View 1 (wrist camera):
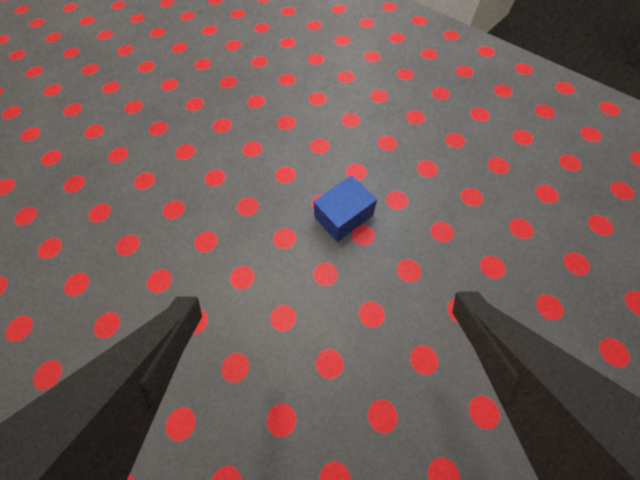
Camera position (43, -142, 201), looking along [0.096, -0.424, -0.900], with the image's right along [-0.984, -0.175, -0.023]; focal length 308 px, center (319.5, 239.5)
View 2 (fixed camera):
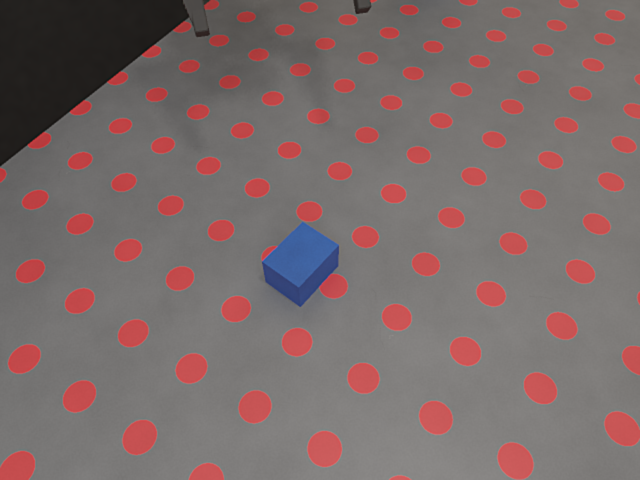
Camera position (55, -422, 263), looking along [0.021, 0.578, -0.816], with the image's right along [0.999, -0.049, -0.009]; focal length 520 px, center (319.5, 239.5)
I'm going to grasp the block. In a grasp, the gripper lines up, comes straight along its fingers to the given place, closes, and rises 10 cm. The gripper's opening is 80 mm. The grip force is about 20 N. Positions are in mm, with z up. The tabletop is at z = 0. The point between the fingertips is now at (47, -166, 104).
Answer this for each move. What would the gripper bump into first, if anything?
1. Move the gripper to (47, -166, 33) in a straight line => Nothing
